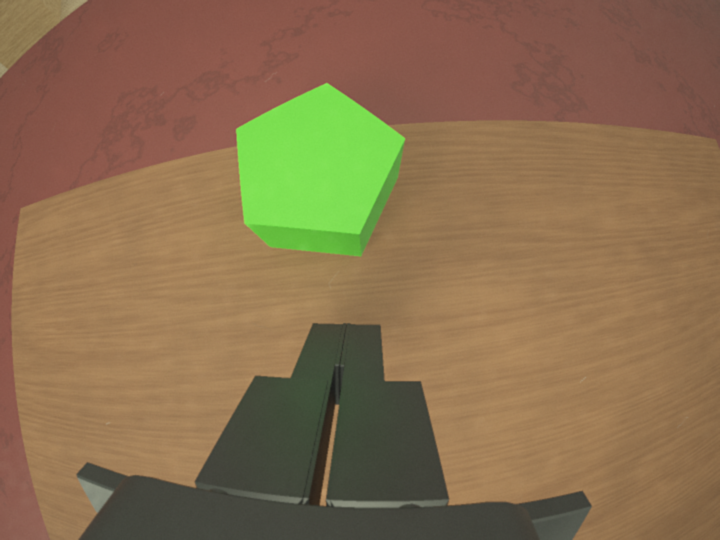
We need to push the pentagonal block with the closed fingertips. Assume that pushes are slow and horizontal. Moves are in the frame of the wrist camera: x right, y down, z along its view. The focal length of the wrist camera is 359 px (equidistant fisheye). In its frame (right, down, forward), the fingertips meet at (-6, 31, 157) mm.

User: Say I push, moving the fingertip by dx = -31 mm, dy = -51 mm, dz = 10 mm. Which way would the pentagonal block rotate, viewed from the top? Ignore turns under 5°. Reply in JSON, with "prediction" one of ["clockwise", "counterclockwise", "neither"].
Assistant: {"prediction": "clockwise"}

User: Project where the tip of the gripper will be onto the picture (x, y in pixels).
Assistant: (281, 227)

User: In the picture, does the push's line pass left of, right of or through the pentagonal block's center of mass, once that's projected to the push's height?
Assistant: Left of it

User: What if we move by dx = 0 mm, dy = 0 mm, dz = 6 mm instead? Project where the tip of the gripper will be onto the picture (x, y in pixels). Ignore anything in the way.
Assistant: (347, 337)

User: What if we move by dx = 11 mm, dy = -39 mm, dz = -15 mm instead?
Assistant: (372, 249)

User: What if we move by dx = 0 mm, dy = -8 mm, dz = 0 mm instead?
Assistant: (346, 322)
